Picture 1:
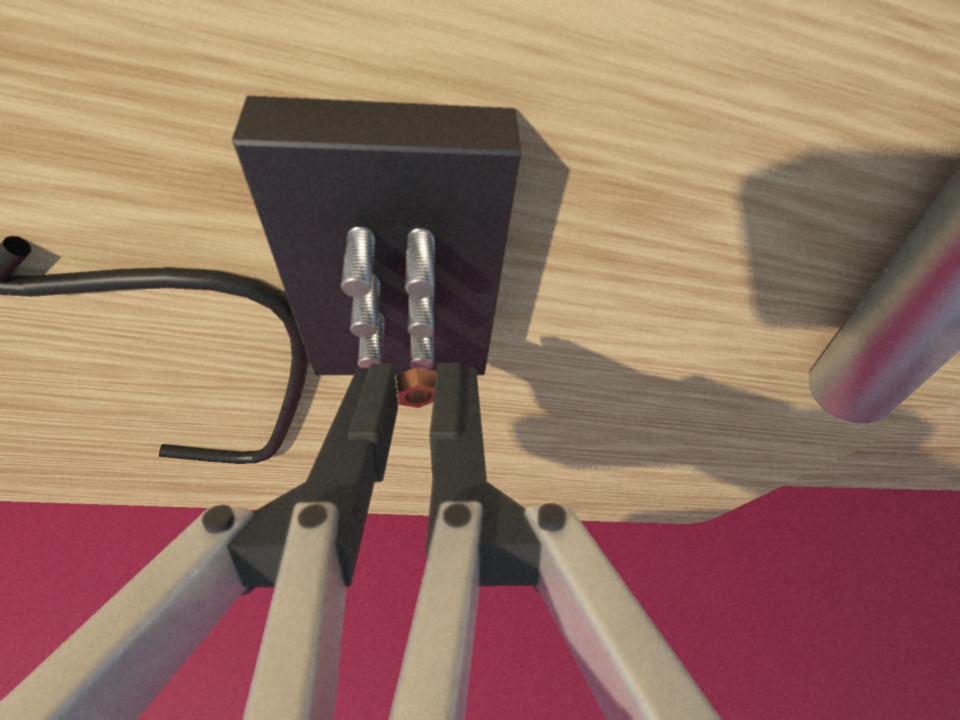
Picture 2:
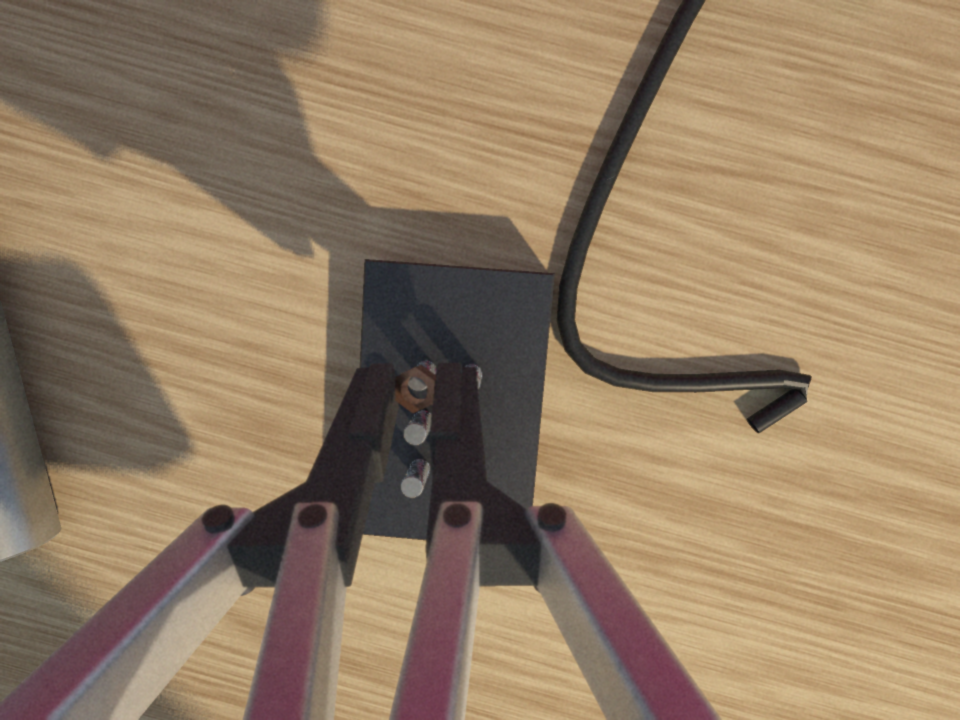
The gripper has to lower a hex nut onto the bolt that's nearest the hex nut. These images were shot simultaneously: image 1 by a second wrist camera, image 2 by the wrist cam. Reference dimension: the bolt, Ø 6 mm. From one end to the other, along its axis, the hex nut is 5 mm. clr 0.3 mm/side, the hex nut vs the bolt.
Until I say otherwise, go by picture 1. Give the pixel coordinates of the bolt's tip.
[421, 365]
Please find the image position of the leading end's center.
[416, 379]
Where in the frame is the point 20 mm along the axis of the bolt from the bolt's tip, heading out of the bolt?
[420, 438]
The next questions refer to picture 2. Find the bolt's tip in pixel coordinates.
[418, 379]
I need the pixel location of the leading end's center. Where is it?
[420, 386]
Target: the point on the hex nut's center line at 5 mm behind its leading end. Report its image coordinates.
[414, 390]
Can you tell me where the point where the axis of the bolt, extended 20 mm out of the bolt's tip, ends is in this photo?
[403, 395]
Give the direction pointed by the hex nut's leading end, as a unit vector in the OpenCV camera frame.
[0.17, -0.14, 0.97]
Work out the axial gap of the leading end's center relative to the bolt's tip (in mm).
4.5 mm
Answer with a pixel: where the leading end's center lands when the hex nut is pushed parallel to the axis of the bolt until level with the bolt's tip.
[423, 383]
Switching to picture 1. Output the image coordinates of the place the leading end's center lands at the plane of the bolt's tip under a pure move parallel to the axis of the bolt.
[416, 363]
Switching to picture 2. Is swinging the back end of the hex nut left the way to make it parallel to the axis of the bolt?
no
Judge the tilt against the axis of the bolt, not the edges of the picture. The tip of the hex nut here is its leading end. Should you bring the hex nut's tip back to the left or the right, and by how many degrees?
The left, 7.6°
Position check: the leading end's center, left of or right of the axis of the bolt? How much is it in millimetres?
right, 1.3 mm
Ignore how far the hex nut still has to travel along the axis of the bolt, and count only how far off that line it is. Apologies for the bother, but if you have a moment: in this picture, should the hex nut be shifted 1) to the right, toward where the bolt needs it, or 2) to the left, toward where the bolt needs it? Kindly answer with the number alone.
2
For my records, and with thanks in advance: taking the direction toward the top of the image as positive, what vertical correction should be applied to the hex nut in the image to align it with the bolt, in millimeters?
+0.9 mm
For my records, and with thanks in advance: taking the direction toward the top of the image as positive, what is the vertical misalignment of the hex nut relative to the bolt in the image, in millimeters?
-0.9 mm
